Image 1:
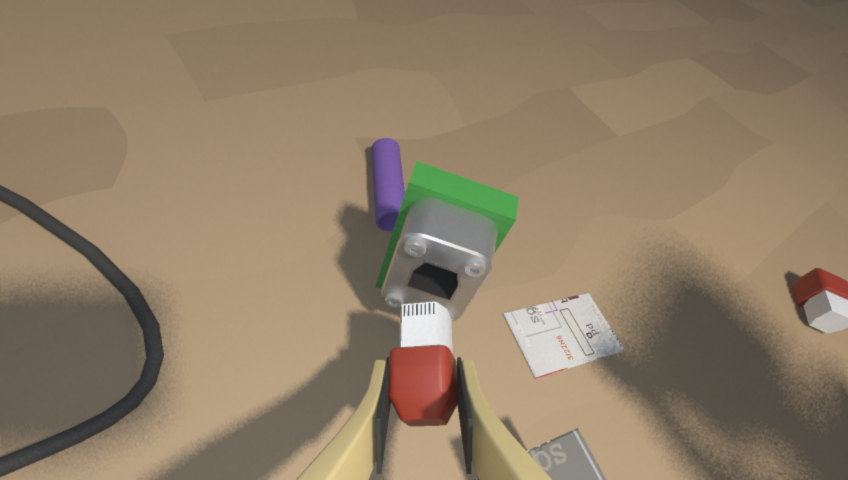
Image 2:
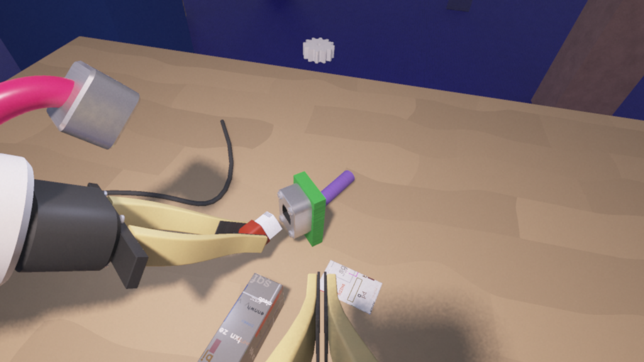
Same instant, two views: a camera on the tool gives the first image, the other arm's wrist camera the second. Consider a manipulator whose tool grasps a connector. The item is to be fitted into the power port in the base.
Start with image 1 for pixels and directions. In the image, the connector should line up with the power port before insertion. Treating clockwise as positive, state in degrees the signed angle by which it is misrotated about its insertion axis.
-26°
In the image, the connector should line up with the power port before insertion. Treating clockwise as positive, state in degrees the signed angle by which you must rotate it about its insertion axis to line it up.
+26°
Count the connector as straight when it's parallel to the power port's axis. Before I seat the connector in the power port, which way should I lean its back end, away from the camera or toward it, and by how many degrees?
Toward the camera, by 9 degrees.
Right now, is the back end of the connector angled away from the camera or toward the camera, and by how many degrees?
Away from the camera, 9 degrees
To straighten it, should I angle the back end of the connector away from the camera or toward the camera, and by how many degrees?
Toward the camera, 9 degrees
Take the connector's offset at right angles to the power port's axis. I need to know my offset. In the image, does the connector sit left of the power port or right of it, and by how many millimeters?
Left of it, 0.8 mm
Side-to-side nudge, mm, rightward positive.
0.8 mm
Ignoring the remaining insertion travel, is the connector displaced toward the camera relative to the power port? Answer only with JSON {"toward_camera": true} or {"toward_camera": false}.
{"toward_camera": false}
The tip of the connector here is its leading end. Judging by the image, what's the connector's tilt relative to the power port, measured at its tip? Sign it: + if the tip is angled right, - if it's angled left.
-13°
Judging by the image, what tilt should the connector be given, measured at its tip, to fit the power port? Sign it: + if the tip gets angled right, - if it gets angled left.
13°
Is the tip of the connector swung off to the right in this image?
No.
